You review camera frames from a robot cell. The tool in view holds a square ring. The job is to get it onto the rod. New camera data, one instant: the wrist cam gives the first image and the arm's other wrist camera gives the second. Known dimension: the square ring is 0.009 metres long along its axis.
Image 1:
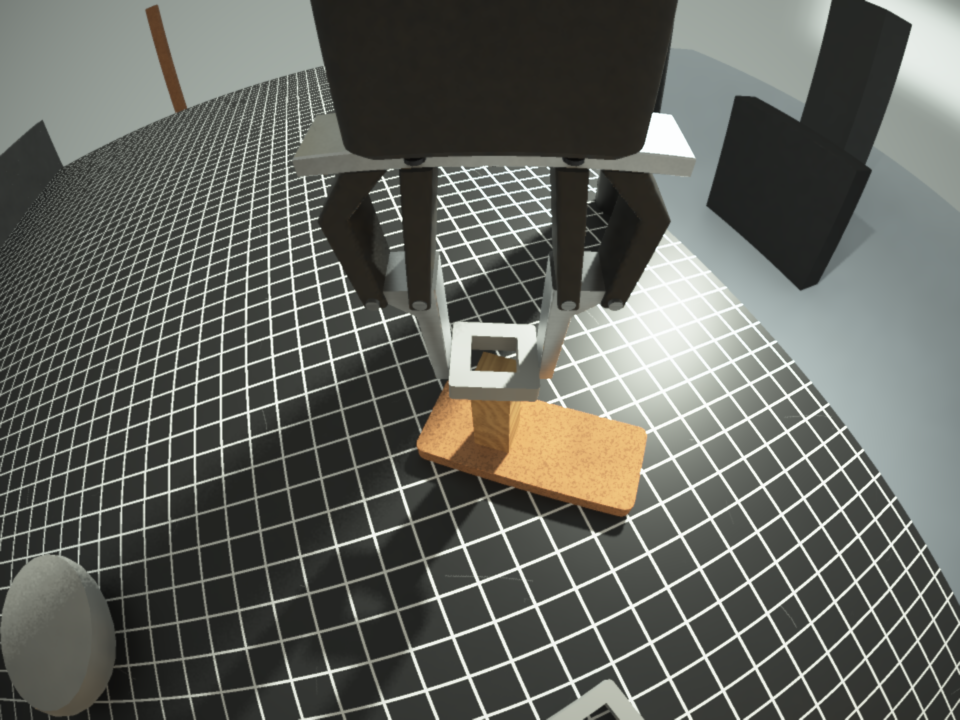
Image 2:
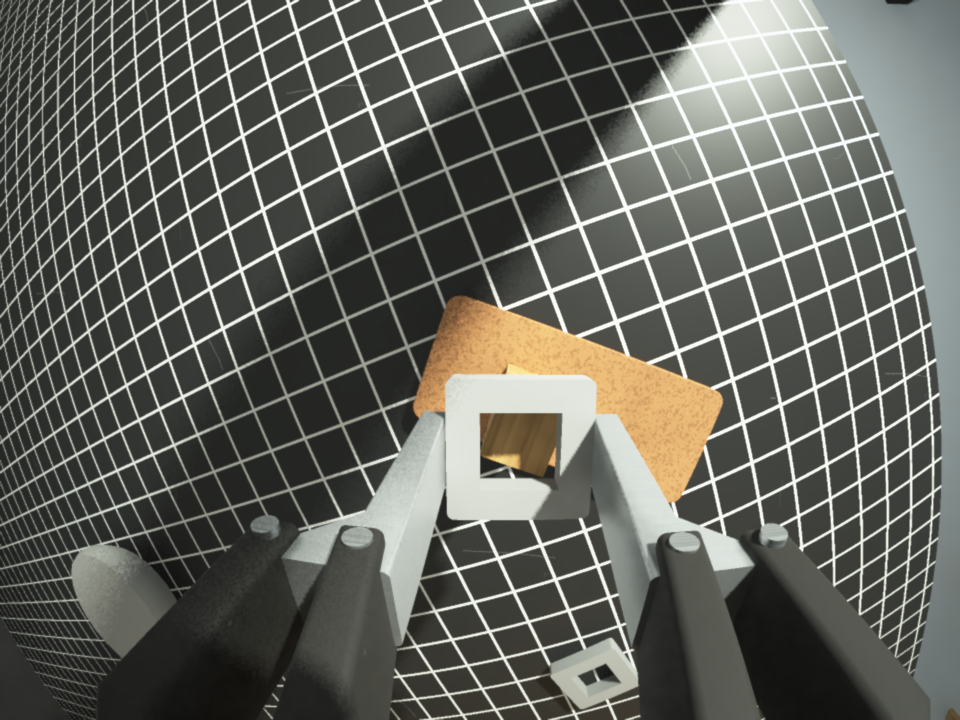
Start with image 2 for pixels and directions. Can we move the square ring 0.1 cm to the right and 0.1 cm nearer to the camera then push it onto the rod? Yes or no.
No. Tilt the square ring's back end 4° to the left and 2° further from the camera, pivoting on its leading end. Twist it 19° clockwise, as seen from its back end. Then make that move, and push it straight on.
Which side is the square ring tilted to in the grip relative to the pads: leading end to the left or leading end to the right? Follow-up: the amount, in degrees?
3° left
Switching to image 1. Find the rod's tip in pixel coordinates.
(496, 372)
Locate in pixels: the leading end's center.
(493, 367)
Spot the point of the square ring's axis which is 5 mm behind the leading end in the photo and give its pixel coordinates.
(494, 359)
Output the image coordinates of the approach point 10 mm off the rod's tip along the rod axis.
(496, 357)
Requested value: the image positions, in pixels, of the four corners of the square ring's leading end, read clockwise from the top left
(453, 335), (532, 338), (537, 402), (448, 399)
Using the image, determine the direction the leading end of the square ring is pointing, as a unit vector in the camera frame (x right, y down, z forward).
[-0.06, 0.67, 0.74]
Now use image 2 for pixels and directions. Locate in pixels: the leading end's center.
(518, 443)
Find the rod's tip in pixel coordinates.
(523, 436)
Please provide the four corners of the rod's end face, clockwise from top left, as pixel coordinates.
(502, 392), (568, 416), (542, 477), (479, 455)
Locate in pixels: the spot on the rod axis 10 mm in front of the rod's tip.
(523, 448)
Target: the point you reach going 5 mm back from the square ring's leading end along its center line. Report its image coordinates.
(519, 448)
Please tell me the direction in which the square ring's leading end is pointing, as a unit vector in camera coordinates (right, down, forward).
[-0.01, -0.09, 1.00]
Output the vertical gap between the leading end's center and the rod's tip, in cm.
0.4
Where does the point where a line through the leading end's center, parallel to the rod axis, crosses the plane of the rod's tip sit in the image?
(518, 438)
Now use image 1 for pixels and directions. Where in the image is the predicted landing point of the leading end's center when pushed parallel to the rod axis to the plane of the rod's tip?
(493, 373)
